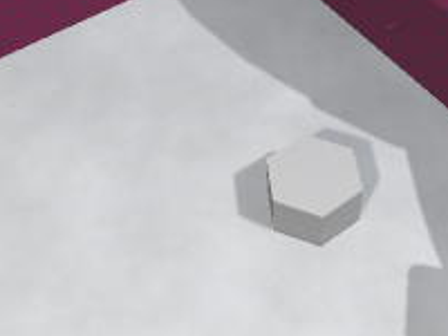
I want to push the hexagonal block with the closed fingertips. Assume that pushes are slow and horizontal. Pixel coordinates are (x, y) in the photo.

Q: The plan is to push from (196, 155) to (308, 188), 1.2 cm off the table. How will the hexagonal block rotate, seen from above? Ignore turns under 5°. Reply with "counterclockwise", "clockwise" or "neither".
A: neither
